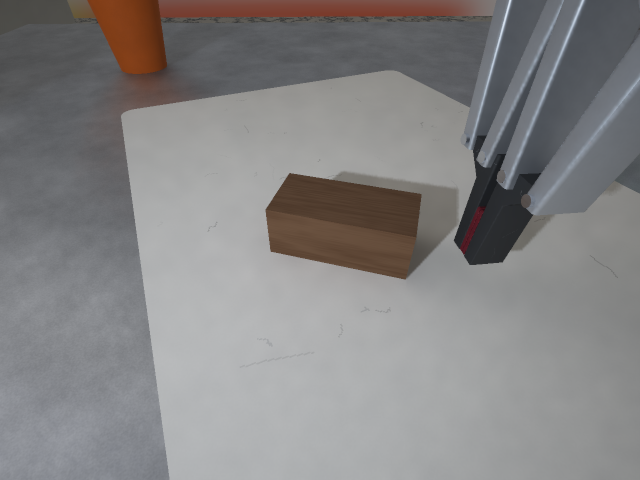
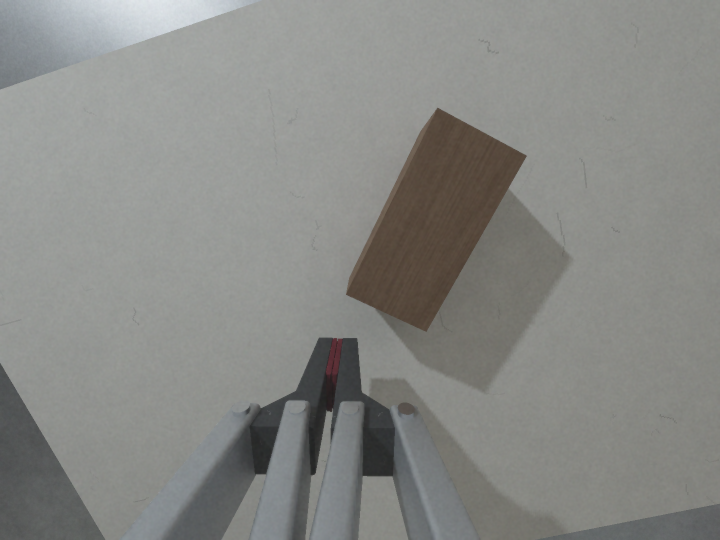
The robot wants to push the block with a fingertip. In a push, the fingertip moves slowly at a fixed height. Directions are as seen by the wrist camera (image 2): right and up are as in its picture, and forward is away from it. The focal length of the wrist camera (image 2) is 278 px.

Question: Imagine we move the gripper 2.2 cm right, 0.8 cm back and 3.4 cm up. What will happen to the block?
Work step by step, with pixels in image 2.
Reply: The push goes from (338, 354) to (391, 275).
In image 2, it goes mostly up.
The center of mass is at (423, 226).
The push's line passes through the center of mass.
Pushing up, through the center of mass, slides it with almost no turn.
Answer: It slides along with almost no turn.
